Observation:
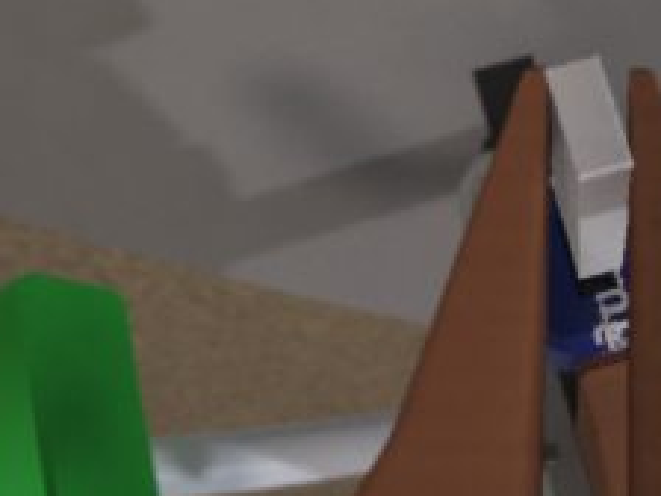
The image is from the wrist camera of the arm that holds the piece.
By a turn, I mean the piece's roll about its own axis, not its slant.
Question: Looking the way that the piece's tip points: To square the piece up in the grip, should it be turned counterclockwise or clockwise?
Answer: Clockwise
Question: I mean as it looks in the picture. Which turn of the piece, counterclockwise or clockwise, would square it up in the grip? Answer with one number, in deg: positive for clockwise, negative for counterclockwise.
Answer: 17
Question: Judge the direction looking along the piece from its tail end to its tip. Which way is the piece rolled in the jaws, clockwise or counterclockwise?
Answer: Counterclockwise
